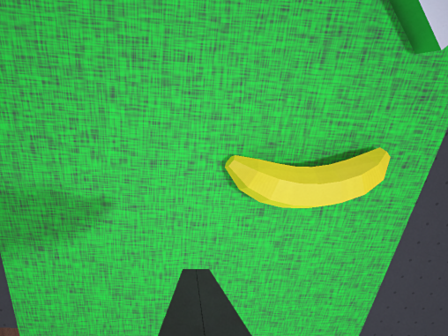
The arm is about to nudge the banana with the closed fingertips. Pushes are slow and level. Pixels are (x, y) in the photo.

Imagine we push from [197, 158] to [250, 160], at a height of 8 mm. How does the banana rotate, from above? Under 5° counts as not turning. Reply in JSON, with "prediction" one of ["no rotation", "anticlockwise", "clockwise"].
{"prediction": "no rotation"}
